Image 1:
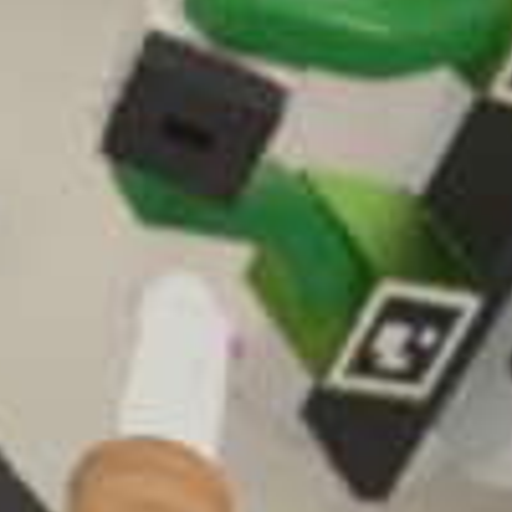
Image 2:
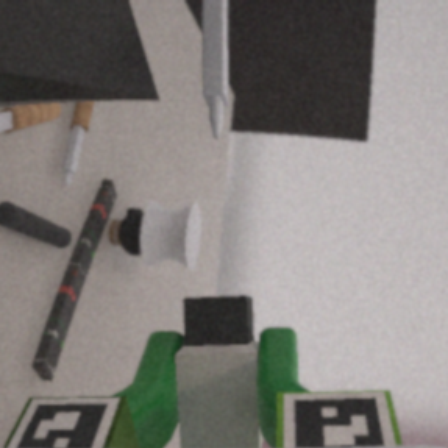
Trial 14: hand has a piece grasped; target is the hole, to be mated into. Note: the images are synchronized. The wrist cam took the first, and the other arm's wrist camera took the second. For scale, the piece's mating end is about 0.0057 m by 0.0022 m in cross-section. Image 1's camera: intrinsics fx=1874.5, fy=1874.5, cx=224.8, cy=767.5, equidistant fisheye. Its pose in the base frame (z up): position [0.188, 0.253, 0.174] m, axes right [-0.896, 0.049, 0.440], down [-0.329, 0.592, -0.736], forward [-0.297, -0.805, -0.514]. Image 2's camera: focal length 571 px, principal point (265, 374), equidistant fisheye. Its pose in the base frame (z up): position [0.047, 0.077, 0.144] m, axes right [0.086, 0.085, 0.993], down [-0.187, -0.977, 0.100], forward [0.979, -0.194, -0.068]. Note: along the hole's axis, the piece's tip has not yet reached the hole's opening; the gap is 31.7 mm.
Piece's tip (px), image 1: (188, 279)
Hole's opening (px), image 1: (188, 136)
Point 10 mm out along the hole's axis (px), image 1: (179, 173)
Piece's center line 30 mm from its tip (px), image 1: (156, 459)
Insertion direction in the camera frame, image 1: [0.07, -0.65, 0.75]
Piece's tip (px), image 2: (216, 137)
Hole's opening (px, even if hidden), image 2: (219, 297)
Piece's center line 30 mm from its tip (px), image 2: (215, 7)
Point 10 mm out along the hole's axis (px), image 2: (218, 246)
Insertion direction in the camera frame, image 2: [0.03, 0.99, 0.12]
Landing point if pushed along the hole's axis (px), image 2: (220, 296)
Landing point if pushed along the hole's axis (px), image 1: (215, 143)

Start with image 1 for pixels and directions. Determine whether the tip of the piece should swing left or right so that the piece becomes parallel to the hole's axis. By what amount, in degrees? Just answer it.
0 degrees

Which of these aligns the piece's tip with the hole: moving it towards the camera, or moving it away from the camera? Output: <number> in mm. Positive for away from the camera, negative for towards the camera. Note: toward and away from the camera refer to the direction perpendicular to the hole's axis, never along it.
-0.2

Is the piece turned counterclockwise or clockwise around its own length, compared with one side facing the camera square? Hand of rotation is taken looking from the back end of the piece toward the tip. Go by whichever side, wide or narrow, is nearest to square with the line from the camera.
Clockwise
